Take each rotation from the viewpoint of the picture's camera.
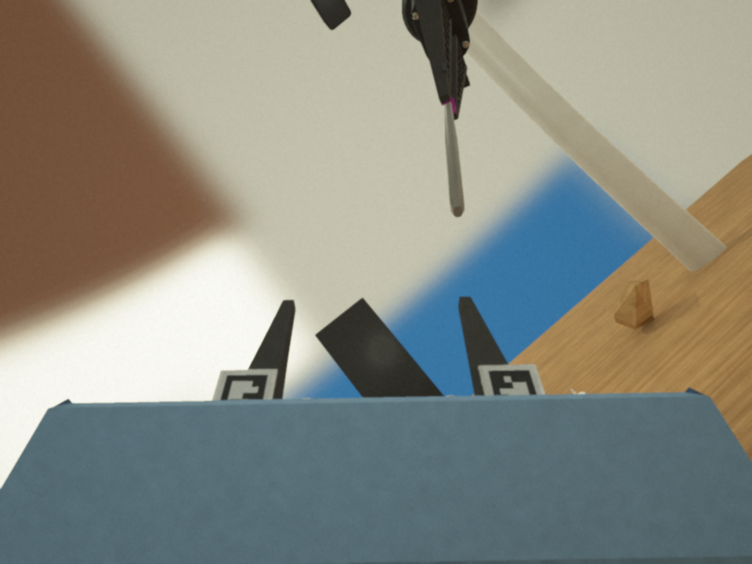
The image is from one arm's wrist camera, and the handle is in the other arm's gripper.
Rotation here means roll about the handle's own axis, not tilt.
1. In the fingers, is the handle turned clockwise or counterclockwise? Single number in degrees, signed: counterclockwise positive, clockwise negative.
-15
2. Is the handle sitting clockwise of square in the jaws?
Yes
